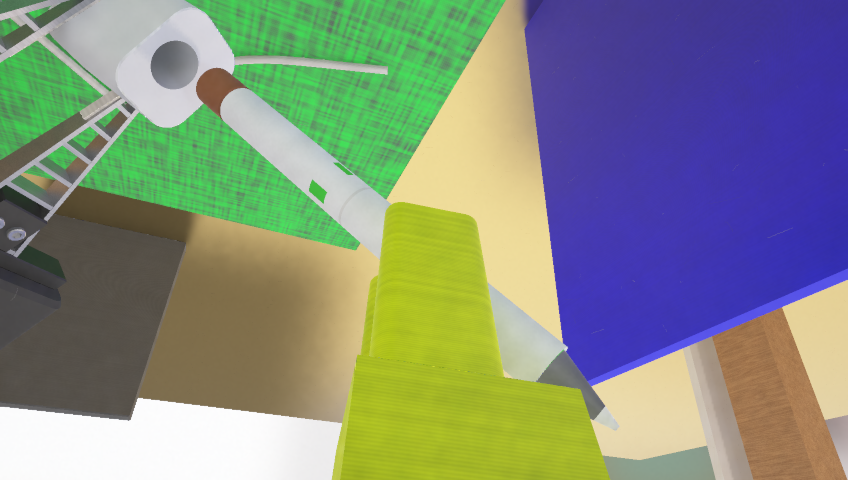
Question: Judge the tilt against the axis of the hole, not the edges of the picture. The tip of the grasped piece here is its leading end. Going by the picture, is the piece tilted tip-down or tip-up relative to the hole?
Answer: tip-up
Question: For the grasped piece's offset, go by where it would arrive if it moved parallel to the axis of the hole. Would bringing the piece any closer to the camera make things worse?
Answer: No
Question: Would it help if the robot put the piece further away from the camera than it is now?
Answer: No
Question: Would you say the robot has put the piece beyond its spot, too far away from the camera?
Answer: Yes
